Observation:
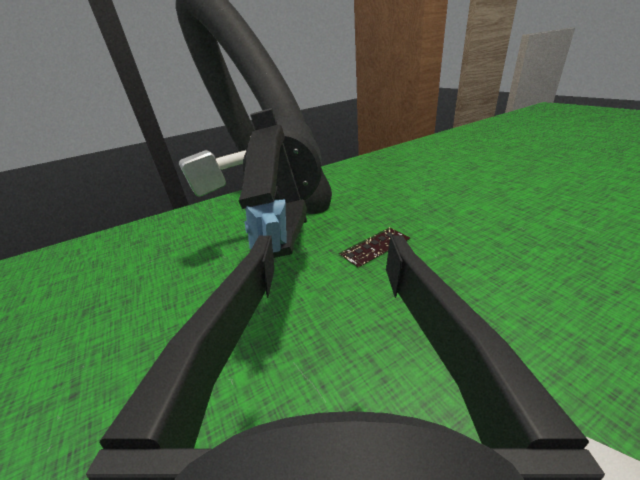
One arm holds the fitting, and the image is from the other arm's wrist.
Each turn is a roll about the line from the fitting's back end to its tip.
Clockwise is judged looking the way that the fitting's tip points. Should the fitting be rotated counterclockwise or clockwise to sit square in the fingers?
clockwise
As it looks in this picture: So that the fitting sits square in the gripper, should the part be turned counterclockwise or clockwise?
counterclockwise
